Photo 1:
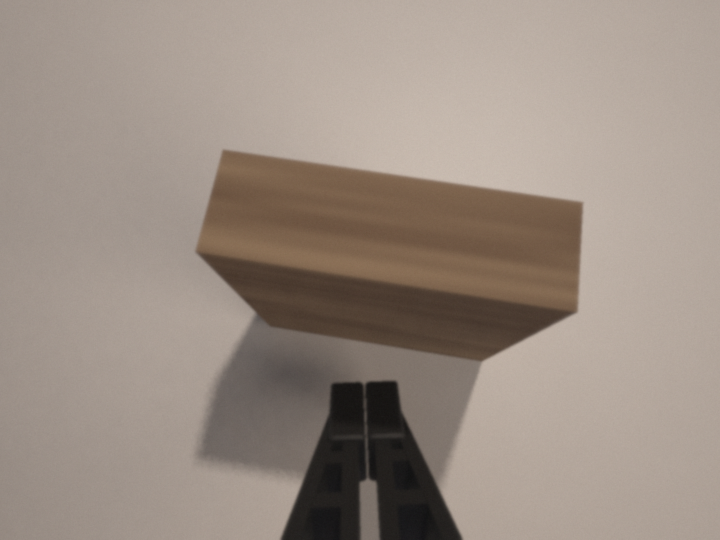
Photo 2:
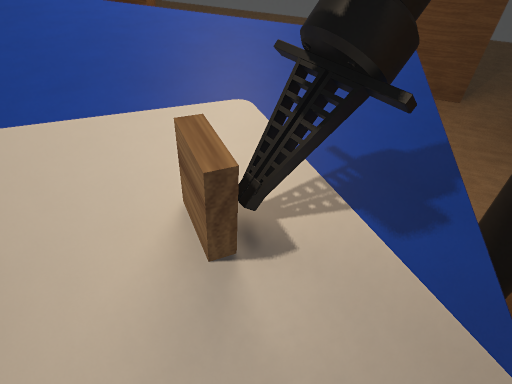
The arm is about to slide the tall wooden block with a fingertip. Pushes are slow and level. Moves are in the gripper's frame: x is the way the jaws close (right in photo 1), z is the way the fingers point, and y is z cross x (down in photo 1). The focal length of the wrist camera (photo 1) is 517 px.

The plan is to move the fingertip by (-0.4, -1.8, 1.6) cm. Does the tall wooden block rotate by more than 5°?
Yes.

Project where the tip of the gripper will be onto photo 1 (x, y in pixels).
(343, 299)

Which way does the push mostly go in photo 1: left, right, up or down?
up

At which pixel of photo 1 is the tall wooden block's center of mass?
(384, 281)

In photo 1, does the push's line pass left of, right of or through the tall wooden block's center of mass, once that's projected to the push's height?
Left of it

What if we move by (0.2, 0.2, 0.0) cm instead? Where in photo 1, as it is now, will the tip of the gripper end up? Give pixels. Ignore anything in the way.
(373, 409)

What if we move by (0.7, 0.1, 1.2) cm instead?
(393, 373)
